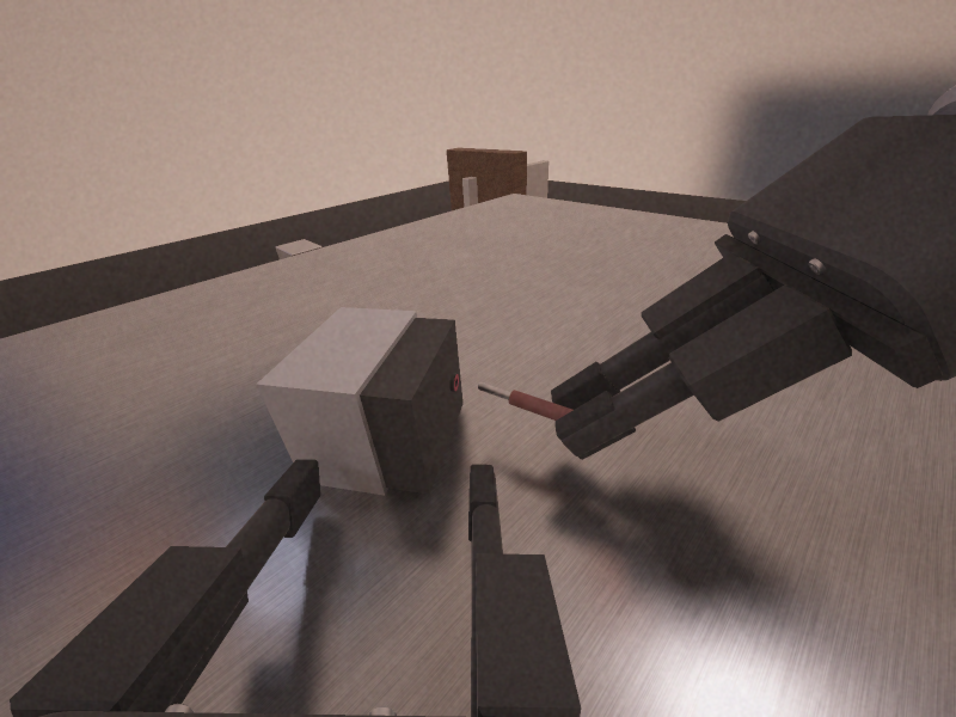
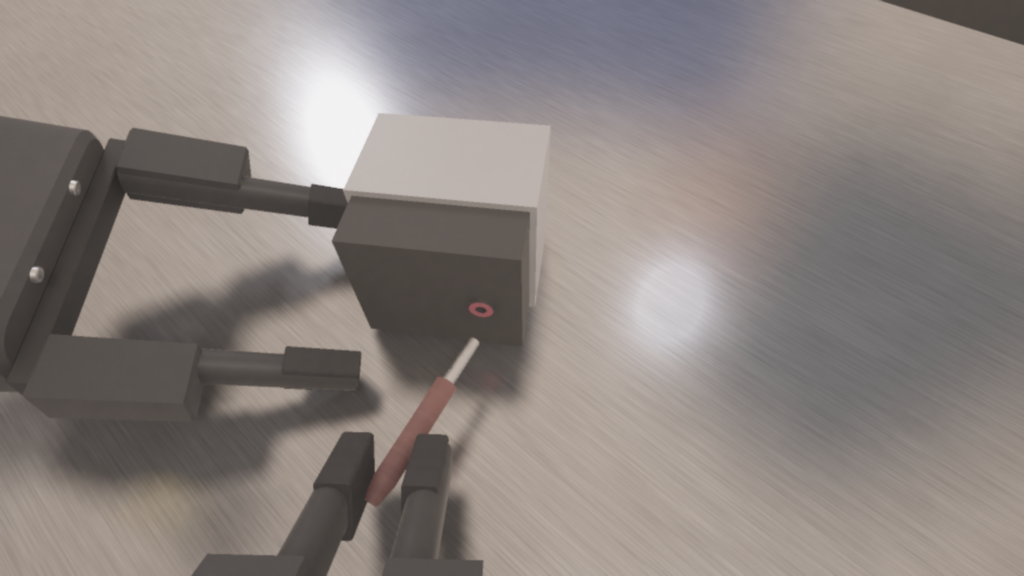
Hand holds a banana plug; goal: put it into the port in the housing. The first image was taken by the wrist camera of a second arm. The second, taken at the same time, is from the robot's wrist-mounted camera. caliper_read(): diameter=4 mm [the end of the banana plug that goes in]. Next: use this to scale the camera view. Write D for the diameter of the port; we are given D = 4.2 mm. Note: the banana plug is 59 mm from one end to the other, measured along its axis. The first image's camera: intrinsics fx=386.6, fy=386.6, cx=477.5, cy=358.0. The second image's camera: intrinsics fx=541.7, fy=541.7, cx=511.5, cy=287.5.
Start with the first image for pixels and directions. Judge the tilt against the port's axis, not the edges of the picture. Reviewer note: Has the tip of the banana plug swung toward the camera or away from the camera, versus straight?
The tip has swung 15° away from the camera.
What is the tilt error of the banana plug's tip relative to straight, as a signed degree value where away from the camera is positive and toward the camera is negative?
+15°
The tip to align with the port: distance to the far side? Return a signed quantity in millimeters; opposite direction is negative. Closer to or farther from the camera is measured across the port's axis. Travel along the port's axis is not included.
-0.4
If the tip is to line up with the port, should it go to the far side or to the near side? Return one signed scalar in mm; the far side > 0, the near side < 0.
-0.4
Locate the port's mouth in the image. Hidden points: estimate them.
(456, 382)
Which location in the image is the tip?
(479, 385)
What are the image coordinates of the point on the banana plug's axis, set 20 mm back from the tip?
(515, 398)
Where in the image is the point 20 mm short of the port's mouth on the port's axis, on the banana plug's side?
(496, 386)
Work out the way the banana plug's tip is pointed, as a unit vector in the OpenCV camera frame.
[-0.85, -0.26, 0.45]
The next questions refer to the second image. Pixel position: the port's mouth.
(480, 310)
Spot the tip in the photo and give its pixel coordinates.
(474, 339)
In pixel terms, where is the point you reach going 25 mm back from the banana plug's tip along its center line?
(435, 401)
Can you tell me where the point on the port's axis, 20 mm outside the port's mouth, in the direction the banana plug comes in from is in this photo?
(470, 360)
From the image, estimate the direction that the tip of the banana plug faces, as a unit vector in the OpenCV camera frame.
[0.47, -0.73, 0.50]
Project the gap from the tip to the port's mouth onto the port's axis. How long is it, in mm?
11.6 mm
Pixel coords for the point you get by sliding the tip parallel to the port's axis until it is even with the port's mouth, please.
(481, 310)
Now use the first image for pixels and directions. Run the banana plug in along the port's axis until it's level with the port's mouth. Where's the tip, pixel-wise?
(456, 383)
